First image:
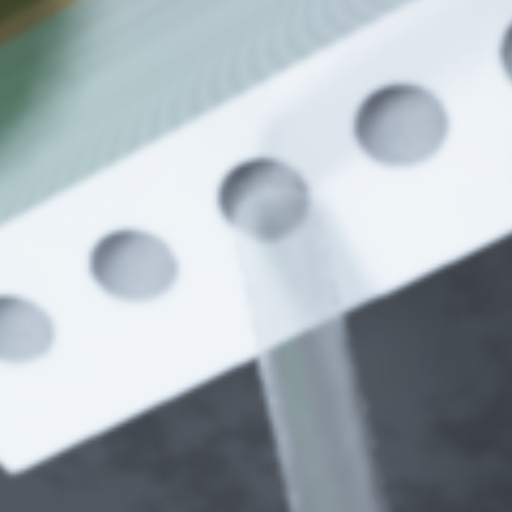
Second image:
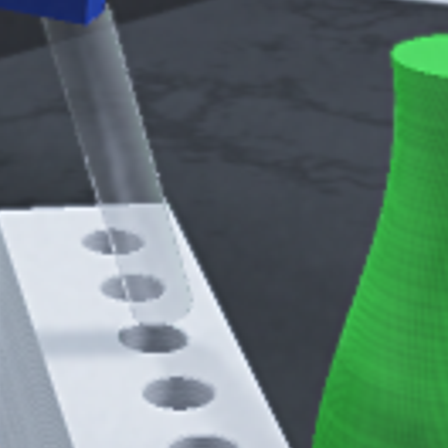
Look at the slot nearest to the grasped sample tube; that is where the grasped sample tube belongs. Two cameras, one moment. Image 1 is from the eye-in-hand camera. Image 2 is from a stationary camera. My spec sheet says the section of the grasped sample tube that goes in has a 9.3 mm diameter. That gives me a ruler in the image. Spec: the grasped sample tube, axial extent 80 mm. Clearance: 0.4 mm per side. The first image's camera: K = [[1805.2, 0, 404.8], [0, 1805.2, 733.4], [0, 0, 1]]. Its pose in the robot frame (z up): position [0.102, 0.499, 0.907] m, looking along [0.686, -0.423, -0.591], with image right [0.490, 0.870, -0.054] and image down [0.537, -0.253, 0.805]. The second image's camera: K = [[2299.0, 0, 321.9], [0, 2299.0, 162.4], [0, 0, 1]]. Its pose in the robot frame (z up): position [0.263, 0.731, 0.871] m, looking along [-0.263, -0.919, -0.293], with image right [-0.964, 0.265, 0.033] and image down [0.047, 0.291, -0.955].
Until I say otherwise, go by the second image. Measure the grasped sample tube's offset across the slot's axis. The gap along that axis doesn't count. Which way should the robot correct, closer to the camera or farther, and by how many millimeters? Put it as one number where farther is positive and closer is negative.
+1.7 mm

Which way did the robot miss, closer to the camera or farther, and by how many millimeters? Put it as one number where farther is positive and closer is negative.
-1.7 mm

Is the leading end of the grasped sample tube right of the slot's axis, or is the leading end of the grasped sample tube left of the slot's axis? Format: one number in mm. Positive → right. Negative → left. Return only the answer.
1.3

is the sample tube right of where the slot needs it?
yes

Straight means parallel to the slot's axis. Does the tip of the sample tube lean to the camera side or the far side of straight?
It leans to the far side, by 6°.

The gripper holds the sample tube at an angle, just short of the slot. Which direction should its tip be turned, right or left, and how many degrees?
Left, 16 degrees
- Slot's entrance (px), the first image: (263, 200)
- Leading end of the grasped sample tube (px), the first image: (273, 214)
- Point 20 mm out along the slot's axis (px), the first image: (260, 316)
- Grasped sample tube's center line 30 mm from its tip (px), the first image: (325, 446)
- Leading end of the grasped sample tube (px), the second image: (164, 311)
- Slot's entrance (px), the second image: (154, 336)
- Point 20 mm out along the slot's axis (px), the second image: (158, 214)
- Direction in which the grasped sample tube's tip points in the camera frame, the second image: [0.21, 0.85, 0.47]
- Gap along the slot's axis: 5.1 mm
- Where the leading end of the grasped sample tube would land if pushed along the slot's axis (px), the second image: (163, 342)
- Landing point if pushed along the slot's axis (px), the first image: (274, 186)
